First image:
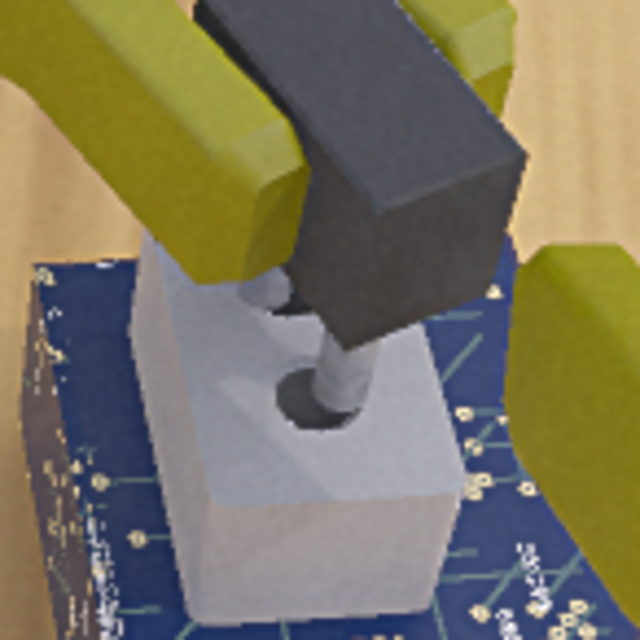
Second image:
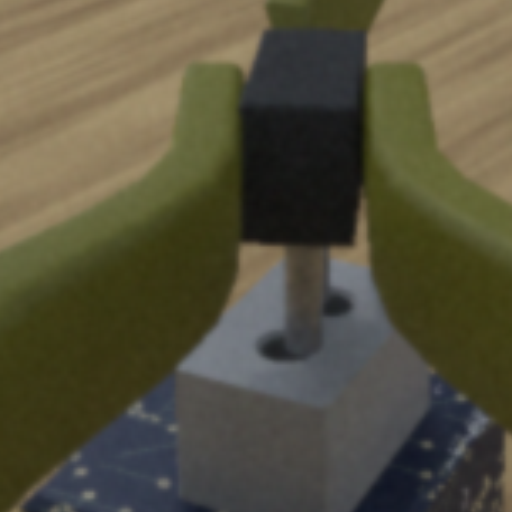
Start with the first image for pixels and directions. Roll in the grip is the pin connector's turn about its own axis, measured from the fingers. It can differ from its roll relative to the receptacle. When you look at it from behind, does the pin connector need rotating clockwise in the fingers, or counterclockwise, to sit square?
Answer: counterclockwise
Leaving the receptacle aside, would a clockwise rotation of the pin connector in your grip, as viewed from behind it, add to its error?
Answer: Yes
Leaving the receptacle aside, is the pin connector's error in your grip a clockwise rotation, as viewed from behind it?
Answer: Yes
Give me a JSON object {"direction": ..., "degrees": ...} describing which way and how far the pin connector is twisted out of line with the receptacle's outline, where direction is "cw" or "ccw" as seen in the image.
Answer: {"direction": "ccw", "degrees": 21}
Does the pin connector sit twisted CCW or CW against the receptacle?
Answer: It sits twisted 21° CCW.
